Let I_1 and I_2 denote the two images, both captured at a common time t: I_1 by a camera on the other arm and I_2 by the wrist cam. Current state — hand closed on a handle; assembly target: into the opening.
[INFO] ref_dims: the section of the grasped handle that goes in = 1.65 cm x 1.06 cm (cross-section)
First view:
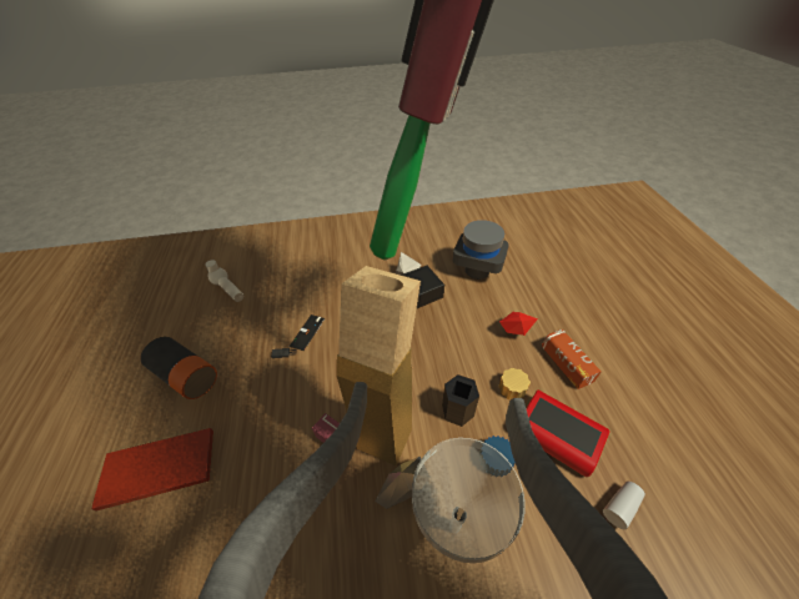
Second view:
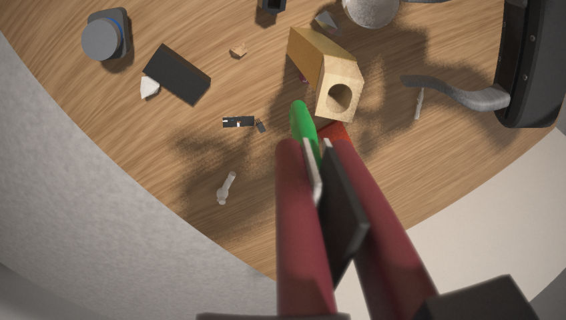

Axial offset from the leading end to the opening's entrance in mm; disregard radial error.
2.7 mm

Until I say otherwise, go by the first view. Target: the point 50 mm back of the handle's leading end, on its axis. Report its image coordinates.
(403, 176)

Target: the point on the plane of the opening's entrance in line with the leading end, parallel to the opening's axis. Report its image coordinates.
(380, 259)

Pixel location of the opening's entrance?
(382, 282)

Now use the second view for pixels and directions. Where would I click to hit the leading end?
(296, 109)

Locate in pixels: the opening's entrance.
(338, 98)

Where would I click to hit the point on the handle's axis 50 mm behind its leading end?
(304, 135)

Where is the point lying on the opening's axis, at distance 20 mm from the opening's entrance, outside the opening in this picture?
(340, 112)

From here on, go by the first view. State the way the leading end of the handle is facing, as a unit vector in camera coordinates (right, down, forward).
[-0.26, 0.73, 0.64]

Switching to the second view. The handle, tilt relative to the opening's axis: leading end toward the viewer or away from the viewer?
Away

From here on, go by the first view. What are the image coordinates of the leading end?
(380, 255)

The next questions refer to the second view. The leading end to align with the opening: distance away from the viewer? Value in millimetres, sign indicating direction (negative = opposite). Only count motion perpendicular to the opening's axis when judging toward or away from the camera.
-8.9

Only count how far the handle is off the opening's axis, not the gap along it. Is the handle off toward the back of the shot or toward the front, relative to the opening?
Toward the back

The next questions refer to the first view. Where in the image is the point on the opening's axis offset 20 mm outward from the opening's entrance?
(385, 246)

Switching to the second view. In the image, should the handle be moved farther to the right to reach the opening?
Yes

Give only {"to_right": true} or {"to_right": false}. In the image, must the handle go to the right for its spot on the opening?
{"to_right": true}

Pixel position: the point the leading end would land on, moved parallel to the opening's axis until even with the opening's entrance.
(297, 108)

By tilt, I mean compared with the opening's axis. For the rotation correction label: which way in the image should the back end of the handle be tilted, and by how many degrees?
Left, 10°

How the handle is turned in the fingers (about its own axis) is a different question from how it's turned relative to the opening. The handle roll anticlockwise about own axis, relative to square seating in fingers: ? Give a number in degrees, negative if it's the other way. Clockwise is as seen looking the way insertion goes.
-9

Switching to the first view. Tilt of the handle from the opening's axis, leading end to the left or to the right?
Left

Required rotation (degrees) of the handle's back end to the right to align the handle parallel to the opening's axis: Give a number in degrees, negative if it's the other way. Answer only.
-9
